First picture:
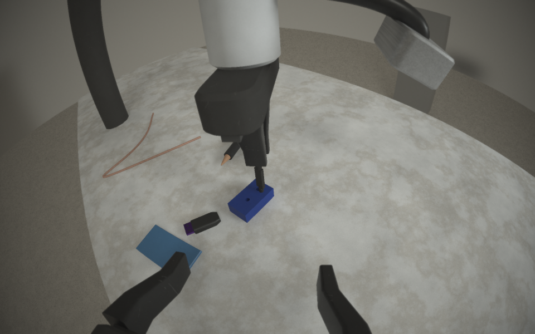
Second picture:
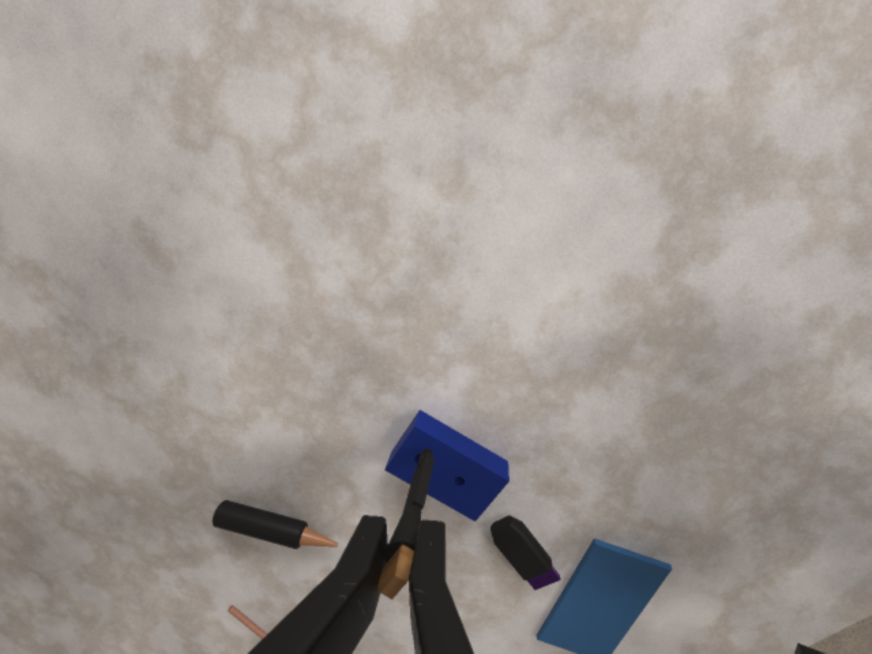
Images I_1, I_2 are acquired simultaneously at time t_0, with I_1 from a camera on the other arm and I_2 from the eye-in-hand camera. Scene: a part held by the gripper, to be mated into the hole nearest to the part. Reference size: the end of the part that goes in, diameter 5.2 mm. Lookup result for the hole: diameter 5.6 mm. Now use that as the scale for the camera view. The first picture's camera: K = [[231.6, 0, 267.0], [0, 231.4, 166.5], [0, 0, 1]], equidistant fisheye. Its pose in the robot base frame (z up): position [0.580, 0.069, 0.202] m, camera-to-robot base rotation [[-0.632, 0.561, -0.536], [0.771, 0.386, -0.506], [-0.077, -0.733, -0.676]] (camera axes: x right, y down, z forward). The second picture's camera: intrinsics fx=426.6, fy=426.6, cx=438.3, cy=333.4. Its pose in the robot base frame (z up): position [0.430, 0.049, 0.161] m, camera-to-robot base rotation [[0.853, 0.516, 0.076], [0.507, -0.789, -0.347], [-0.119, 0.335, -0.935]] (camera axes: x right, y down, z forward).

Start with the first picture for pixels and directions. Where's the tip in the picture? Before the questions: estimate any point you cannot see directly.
(261, 191)
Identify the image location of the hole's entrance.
(258, 189)
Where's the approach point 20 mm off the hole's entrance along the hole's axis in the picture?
(256, 176)
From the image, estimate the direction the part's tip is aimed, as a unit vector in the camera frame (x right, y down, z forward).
[0.06, 0.73, 0.68]
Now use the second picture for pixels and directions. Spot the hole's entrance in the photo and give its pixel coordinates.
(421, 459)
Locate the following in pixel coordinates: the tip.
(427, 453)
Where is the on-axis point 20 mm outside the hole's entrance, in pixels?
(412, 492)
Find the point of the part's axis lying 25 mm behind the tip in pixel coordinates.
(417, 494)
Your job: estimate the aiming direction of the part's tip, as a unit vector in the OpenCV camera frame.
[0.12, -0.32, 0.94]
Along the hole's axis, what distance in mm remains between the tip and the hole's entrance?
0 mm
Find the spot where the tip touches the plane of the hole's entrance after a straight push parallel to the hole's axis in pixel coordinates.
(427, 453)
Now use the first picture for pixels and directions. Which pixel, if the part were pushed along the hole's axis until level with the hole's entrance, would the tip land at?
(261, 191)
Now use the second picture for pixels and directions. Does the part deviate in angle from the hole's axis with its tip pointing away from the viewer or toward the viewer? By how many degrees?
1° away
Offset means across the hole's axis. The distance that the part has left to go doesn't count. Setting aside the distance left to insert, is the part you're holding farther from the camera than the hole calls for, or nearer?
Nearer
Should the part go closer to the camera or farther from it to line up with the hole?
Farther
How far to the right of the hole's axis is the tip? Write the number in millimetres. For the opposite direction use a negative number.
2
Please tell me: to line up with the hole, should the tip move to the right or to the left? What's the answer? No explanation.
Left
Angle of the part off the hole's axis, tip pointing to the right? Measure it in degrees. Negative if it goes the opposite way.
0
